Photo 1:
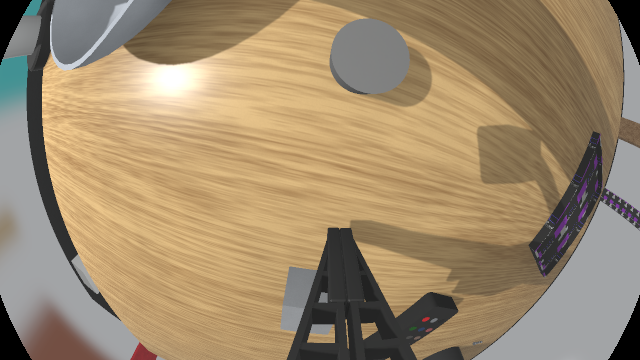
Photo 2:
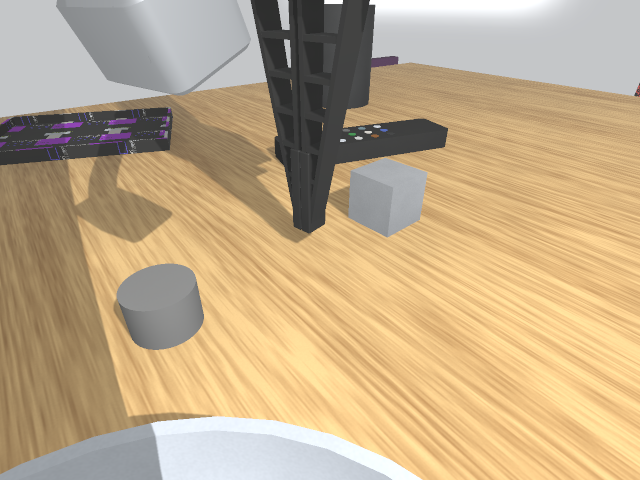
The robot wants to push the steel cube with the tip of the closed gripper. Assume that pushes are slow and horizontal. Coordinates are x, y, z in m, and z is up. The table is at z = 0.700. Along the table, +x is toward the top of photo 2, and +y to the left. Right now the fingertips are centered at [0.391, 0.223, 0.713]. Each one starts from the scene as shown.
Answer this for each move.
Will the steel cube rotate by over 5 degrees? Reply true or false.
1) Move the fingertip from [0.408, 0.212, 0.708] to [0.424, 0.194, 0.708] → true
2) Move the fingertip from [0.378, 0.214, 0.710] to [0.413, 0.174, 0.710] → true
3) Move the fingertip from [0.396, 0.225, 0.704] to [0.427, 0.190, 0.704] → true
